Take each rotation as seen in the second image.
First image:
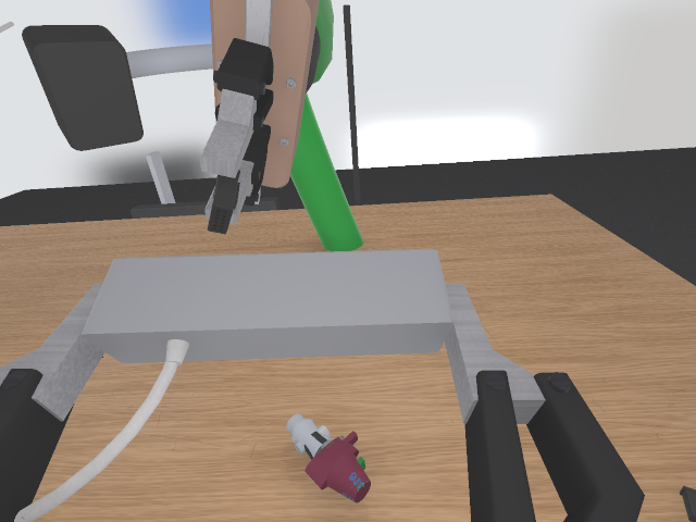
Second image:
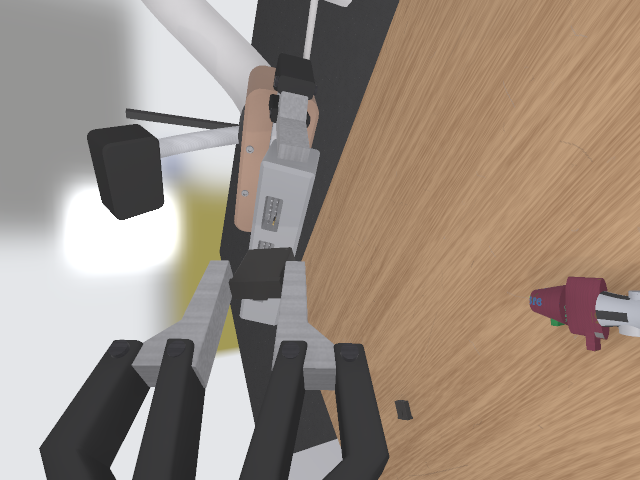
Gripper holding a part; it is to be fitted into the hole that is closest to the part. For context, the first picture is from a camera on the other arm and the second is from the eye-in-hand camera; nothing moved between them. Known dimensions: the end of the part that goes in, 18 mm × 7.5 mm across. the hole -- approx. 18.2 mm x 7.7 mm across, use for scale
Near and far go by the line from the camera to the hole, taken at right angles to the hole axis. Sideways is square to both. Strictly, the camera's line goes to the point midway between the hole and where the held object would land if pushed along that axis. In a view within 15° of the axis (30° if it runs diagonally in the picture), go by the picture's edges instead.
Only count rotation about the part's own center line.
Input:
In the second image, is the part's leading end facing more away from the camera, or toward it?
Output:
away
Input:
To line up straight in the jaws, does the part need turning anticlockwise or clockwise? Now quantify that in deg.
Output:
11.0 degrees clockwise
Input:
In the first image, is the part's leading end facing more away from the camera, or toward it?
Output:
toward
